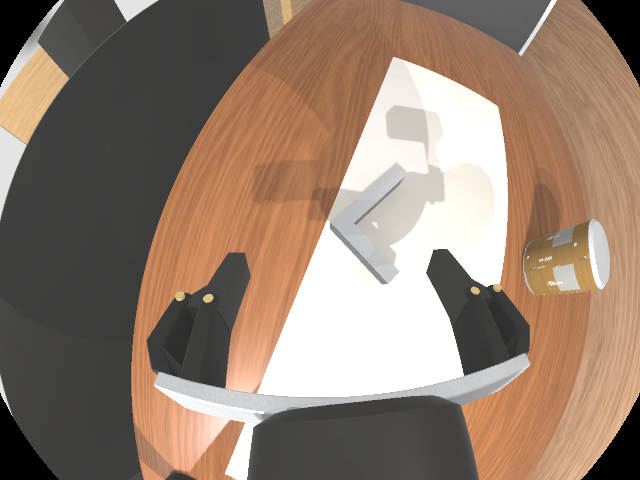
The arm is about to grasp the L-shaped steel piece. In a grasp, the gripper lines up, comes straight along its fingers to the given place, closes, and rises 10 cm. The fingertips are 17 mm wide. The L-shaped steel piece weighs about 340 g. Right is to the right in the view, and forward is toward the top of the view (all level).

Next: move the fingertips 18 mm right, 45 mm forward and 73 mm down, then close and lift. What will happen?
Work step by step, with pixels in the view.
Open fingertips: [297, 224] and [407, 224]
Their height above the table: 11 mm
Way in: clear.
The fingers overlap it by 22 mm from their tips.
Width at the pads: 37 mm
Once gripped, the pads press on it about 25° from head-on.
Weight: about 340 g
Center of mass: [369, 221]
The pads can hold that.
Answer: It's held firmly, and lifts cleanly.

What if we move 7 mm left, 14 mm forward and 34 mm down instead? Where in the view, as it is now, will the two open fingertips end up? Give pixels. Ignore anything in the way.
[255, 250] and [398, 248]

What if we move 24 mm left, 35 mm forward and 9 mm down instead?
[222, 211] and [382, 208]
